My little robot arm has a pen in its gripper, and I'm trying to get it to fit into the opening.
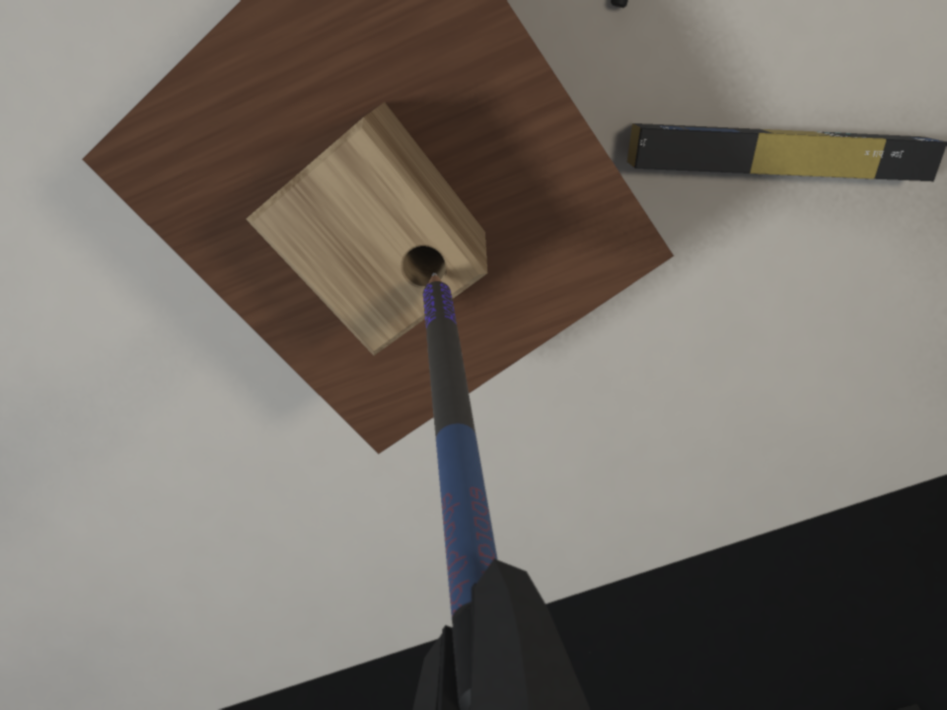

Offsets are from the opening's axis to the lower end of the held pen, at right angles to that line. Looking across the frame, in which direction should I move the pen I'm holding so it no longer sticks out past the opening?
To the left.
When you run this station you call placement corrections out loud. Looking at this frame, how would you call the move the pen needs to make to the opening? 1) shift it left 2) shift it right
1
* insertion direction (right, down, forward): [0.00, -0.44, 0.90]
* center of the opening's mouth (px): (424, 266)
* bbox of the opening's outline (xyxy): [402, 246, 445, 287]
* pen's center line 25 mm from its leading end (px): (439, 314)
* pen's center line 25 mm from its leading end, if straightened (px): (429, 306)
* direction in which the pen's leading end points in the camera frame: [-0.11, -0.52, 0.85]
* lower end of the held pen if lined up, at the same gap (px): (423, 268)
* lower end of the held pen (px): (434, 274)
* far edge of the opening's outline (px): (420, 286)
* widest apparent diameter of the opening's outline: 43 px
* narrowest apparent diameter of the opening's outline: 41 px
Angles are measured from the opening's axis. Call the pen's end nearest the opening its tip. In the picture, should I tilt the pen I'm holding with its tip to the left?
No
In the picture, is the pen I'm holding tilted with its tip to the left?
Yes
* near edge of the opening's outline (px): (427, 246)
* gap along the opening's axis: 1.1 mm
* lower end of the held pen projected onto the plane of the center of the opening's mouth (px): (434, 272)
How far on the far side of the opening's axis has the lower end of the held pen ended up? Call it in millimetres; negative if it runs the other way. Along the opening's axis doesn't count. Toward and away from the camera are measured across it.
1.2
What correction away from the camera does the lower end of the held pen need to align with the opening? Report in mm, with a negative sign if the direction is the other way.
-1.2
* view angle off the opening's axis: 19°
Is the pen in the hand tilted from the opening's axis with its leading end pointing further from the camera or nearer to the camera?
nearer
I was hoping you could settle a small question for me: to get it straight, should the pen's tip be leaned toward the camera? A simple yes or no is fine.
No
